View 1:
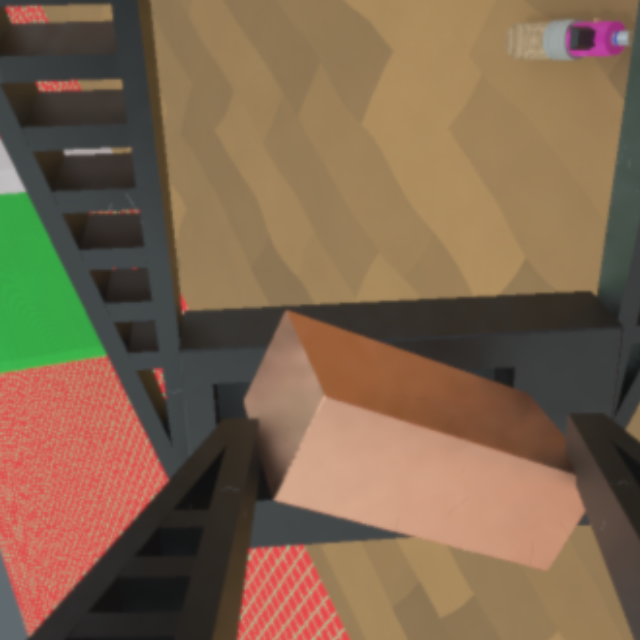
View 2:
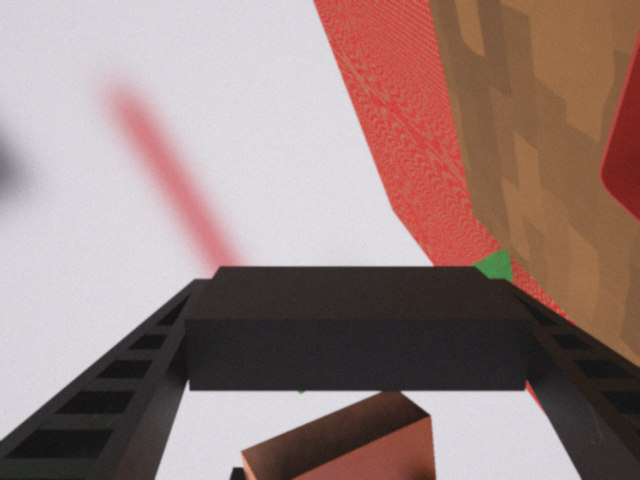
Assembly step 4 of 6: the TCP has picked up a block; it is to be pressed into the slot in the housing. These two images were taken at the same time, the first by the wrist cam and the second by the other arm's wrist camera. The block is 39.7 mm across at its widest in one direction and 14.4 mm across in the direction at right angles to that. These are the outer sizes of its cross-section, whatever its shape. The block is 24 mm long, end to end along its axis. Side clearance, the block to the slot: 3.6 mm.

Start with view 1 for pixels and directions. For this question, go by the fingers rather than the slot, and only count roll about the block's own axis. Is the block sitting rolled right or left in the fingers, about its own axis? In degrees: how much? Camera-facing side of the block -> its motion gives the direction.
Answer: Right, 27°
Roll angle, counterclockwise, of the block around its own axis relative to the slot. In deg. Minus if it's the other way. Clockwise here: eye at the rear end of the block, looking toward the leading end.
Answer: -26
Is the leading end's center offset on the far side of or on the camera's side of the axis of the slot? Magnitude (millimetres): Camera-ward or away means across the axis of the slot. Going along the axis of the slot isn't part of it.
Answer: Camera's side, 12.1 mm
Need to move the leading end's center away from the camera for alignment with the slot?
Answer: Yes
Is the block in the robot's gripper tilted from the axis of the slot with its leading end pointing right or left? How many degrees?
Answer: Left, 7°
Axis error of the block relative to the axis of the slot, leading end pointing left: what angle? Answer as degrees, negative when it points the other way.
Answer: 7
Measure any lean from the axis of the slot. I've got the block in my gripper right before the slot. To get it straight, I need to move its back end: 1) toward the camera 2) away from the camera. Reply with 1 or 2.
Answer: 1
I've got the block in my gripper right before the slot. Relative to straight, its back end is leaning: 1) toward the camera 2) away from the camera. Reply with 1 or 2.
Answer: 2
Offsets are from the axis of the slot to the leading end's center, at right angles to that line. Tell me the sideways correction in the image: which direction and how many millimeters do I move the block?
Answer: Left, 5.2 mm
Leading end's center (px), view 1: [391, 396]
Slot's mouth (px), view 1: [366, 436]
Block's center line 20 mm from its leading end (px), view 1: [435, 473]
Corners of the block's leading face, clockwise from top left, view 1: [285, 309], [528, 393], [482, 472], [243, 400]
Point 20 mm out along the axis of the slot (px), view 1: [383, 506]
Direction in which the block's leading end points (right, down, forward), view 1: [-0.23, -0.45, 0.86]
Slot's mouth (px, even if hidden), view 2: [325, 355]
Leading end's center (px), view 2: [336, 432]
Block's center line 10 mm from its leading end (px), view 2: [342, 470]
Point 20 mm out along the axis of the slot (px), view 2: [325, 429]
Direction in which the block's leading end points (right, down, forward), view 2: [-0.13, -0.95, -0.28]
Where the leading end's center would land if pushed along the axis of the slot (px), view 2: [337, 383]
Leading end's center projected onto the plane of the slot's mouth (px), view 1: [380, 361]
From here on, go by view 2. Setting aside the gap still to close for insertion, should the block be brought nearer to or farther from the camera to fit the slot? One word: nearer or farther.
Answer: farther
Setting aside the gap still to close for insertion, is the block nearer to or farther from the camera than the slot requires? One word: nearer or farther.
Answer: nearer
